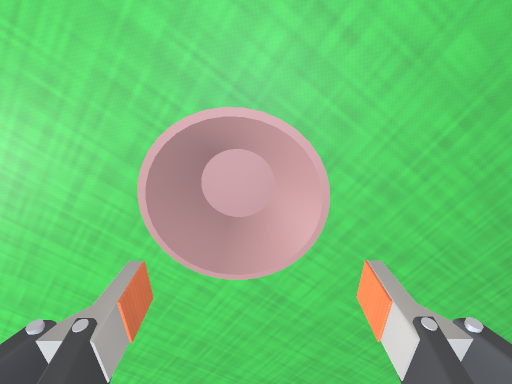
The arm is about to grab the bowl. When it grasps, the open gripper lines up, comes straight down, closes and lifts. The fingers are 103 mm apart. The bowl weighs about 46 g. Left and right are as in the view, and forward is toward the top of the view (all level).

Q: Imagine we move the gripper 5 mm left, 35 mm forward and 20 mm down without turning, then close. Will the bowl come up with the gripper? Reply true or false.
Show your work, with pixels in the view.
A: Open fingertips: [142, 197] and [347, 197]
Their height above the table: 19 mm
Way in: clear.
The fingers overlap it by 12 mm from their tips.
Width at the pads: 85 mm
Once gripped, the pads press on it head-on.
Weight: about 46 g
Center of mass: [237, 192], 1 mm horizontally from the middle of where it's gripped
The pads can hold that.
Answer: true

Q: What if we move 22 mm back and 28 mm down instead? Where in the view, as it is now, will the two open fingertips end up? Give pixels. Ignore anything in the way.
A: [173, 274] and [336, 273]

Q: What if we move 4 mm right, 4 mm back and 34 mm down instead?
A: [177, 244] and [343, 244]

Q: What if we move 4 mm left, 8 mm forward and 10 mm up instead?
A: [127, 282] and [362, 281]

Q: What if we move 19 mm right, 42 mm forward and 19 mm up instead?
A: [160, 228] and [458, 227]
